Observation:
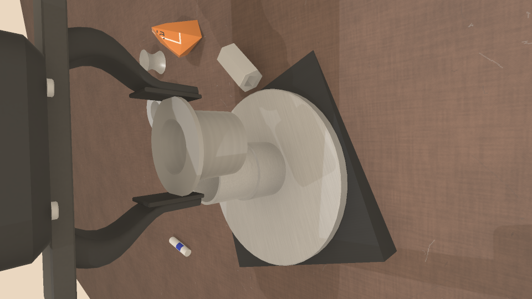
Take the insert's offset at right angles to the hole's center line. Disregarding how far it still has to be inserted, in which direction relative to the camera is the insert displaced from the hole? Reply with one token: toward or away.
toward

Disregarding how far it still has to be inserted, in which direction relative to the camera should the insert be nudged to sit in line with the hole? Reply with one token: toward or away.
away

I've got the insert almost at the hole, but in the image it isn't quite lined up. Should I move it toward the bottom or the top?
bottom

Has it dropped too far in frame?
No

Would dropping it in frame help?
Yes

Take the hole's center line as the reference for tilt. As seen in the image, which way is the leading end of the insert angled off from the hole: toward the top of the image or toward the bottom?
top

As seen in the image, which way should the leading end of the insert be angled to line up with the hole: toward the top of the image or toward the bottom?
bottom
